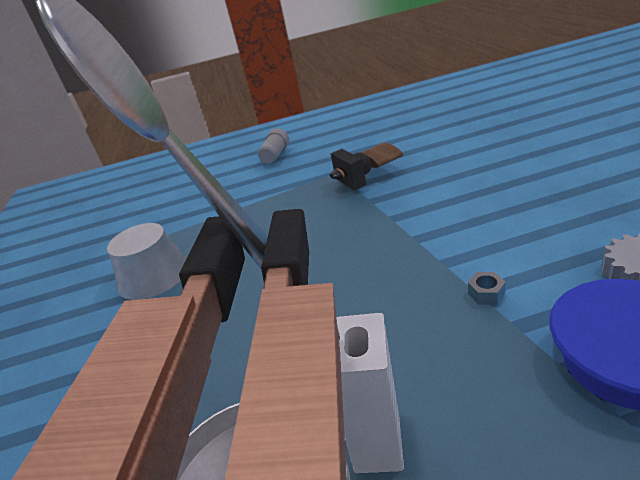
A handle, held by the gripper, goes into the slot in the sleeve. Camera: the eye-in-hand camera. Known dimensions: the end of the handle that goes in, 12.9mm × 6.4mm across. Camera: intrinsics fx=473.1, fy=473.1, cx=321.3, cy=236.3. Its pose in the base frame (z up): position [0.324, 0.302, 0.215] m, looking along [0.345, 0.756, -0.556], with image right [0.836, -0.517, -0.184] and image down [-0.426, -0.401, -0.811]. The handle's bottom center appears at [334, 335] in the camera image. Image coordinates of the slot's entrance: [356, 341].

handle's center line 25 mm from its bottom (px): [303, 298]
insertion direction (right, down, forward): [0.18, 0.81, 0.56]
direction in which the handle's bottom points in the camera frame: [0.47, 0.66, 0.59]
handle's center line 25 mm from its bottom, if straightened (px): [323, 287]
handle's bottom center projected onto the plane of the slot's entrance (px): [338, 348]
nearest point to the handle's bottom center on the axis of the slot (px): [353, 327]

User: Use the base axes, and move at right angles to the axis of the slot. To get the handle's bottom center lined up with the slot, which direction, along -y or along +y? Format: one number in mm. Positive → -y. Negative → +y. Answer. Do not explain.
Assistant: +1.7

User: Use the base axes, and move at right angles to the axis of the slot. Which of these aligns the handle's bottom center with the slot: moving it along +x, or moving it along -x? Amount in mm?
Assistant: 7.8 mm +x

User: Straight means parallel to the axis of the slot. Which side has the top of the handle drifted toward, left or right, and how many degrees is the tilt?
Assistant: Left, 18°

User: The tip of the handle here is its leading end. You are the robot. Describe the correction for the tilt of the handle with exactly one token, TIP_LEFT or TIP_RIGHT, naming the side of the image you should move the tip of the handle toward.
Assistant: TIP_LEFT

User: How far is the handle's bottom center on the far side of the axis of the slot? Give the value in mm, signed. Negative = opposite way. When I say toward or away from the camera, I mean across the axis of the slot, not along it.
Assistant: -1.7

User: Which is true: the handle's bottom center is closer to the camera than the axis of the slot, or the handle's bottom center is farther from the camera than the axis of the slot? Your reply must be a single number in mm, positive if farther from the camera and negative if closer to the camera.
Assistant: -1.7

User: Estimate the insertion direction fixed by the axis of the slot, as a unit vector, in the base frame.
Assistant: [0.00, 0.00, -1.00]

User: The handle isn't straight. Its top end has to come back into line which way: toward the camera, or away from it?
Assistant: away

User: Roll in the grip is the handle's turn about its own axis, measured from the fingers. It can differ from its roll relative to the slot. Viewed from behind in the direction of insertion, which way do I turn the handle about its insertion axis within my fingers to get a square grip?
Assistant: Clockwise

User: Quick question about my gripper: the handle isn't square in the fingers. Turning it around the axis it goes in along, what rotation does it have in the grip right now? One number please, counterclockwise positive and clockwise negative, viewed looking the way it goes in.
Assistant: 6°

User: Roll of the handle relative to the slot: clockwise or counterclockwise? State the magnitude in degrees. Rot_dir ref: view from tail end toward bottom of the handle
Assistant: 8° counterclockwise

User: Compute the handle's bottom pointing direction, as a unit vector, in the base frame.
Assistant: [0.32, -0.06, -0.95]
